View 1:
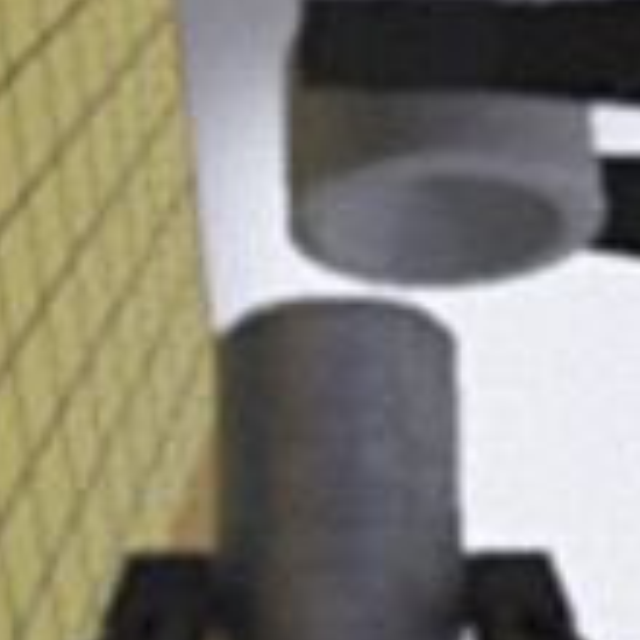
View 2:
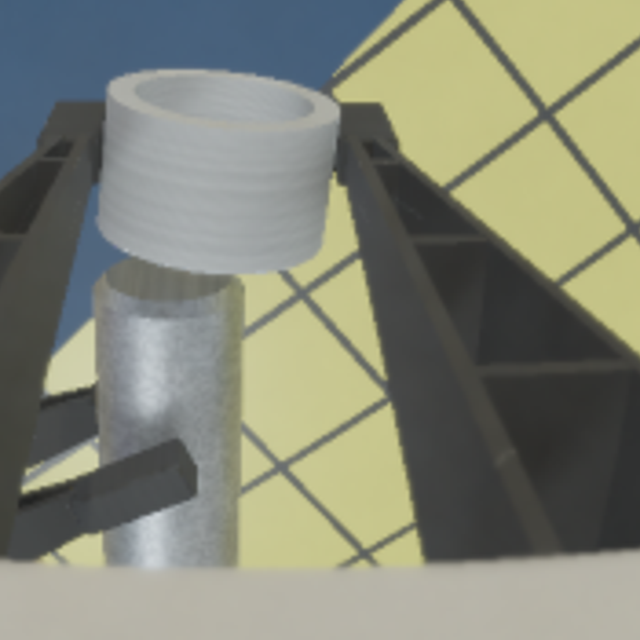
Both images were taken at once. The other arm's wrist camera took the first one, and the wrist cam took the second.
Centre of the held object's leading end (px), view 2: x=210, y=230
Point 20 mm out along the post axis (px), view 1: x=334, y=128
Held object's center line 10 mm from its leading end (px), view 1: x=439, y=141
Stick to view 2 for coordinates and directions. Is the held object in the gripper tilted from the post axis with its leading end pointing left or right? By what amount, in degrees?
Left, 5 deg
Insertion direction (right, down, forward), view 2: [0.00, 0.97, 0.23]
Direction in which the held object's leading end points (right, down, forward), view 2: [-0.09, 0.97, 0.22]
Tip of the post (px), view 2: x=168, y=275
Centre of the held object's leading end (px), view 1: x=443, y=230
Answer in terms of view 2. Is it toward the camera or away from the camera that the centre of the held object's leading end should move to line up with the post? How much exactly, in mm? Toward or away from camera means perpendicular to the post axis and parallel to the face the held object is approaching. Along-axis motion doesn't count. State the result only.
Away, 10.9 mm
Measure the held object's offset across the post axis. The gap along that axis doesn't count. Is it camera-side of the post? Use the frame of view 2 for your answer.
Yes.
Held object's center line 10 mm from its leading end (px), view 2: x=217, y=163
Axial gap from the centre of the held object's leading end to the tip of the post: 11.6 mm
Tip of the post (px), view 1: x=336, y=323
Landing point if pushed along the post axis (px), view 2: x=209, y=305
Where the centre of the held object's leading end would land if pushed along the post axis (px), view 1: x=446, y=341
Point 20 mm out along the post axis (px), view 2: x=168, y=150
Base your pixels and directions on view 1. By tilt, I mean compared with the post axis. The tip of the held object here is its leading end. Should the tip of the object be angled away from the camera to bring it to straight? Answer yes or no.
yes
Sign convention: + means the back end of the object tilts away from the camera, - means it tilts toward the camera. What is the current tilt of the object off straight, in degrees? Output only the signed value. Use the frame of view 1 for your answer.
+5
